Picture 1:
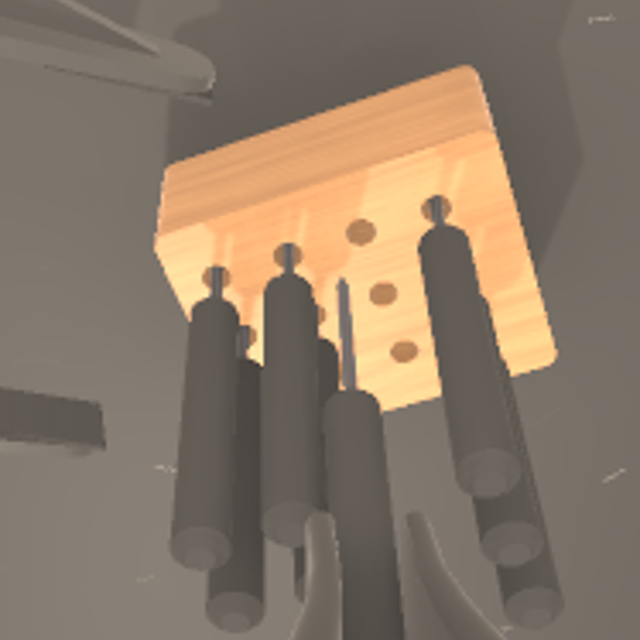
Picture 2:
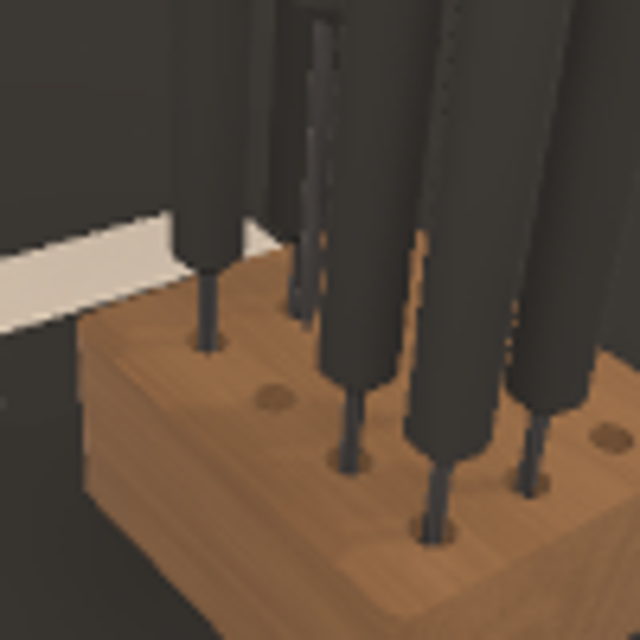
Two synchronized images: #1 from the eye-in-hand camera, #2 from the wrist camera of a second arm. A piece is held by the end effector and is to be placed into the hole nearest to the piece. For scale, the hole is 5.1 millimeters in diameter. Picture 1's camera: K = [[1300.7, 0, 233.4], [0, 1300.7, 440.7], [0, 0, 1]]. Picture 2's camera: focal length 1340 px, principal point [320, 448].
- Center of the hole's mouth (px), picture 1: [361, 232]
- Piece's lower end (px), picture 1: [341, 276]
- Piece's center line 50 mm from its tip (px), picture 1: [357, 482]
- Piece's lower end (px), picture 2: [306, 333]
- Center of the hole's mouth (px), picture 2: [274, 397]
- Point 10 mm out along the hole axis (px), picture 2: [278, 320]
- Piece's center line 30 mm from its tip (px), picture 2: [325, 49]
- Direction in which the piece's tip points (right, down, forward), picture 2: [-0.06, 0.78, 0.63]
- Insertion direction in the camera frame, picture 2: [-0.06, 0.78, 0.63]
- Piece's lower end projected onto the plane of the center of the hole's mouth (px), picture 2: [301, 414]
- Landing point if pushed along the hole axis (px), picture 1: [339, 243]
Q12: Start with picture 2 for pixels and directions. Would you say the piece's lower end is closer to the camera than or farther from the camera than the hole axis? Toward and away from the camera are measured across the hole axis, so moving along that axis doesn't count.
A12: Closer
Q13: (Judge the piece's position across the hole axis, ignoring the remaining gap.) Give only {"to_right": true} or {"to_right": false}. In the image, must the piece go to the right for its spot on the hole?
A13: {"to_right": false}
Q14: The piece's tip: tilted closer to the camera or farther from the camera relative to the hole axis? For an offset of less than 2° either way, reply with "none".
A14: none
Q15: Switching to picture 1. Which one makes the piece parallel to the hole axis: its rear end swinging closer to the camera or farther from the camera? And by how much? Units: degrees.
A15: 0°
